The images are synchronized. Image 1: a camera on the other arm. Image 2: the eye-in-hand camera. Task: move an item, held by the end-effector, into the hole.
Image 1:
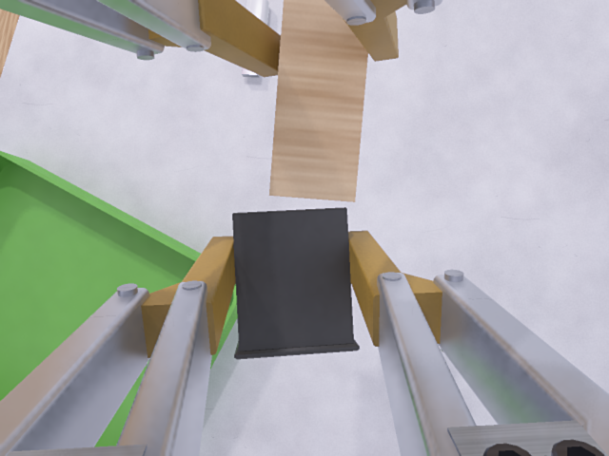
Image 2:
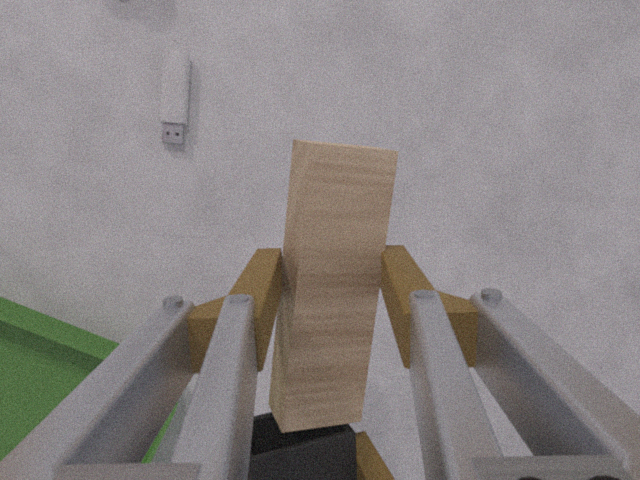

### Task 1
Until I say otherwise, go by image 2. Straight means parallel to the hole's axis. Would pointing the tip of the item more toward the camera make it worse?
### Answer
No
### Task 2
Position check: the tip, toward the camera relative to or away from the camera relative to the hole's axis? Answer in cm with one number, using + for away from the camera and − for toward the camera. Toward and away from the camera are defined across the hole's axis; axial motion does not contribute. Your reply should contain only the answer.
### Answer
+0.02
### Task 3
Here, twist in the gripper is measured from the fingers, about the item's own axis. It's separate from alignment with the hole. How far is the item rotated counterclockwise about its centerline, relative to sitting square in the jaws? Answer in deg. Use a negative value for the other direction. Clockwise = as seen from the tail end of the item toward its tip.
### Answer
+22
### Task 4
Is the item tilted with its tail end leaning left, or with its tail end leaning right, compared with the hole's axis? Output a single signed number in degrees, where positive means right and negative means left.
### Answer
+8
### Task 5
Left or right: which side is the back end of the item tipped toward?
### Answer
Right
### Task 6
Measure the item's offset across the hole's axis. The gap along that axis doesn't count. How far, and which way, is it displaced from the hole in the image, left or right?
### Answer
8.0 mm right
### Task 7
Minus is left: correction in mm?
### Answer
-8.0 mm
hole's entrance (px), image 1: [288, 211]
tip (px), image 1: [310, 198]
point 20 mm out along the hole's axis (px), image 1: [285, 153]
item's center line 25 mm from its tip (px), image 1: [316, 124]
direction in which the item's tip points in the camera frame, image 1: [-0.08, 0.99, 0.08]
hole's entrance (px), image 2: [291, 425]
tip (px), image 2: [314, 413]
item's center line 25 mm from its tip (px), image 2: [321, 346]
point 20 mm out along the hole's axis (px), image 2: [288, 371]
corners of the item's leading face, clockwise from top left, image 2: [268, 404], [341, 396], [361, 421], [281, 432]
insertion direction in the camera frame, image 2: [0.04, 0.98, 0.18]
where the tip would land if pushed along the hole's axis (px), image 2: [314, 423]
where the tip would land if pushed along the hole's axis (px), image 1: [311, 209]
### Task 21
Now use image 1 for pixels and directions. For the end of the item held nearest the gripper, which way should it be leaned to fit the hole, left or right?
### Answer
left
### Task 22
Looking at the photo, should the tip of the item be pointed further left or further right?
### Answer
It should be pointed further right.
